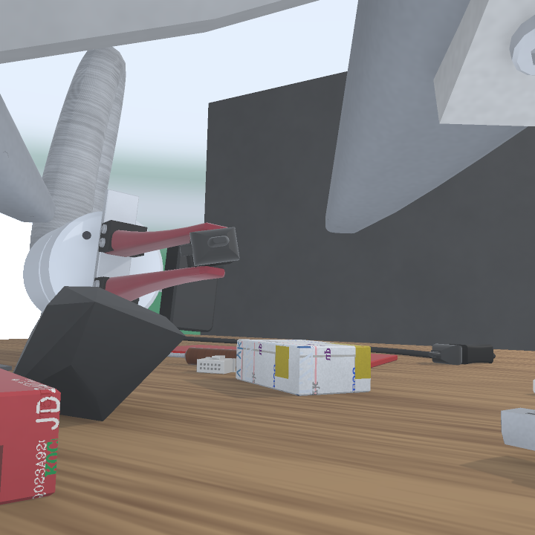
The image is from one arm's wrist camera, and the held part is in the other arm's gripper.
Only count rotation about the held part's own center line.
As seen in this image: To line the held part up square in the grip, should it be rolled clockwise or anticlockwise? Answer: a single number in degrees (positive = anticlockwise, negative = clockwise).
-14
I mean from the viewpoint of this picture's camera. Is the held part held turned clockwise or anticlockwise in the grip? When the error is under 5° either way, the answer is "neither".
anticlockwise
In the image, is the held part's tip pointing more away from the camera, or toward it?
toward
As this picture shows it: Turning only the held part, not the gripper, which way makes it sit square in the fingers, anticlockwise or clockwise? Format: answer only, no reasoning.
clockwise
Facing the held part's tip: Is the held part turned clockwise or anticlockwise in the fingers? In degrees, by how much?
anticlockwise, 14°
